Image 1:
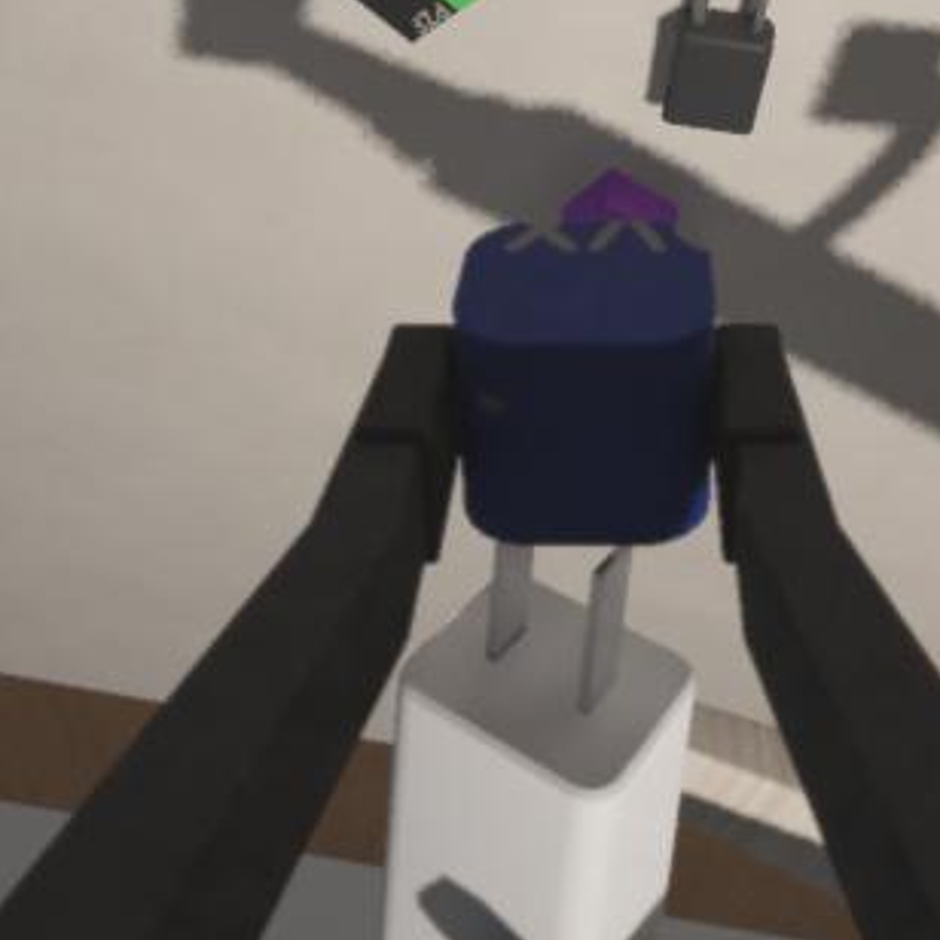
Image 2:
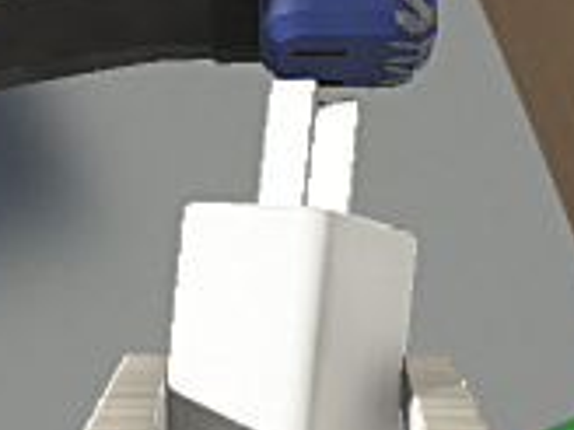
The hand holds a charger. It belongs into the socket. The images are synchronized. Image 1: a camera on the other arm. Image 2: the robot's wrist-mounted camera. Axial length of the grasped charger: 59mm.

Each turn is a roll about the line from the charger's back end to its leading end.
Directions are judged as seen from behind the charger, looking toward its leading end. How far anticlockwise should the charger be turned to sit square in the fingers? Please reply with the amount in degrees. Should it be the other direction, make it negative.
-31
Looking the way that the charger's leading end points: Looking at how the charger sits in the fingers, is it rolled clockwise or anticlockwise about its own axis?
anticlockwise
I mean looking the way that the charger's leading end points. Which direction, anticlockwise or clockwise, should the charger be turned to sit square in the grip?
clockwise
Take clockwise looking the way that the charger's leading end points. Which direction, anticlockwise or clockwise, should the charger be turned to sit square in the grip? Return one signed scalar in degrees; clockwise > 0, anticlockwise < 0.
31
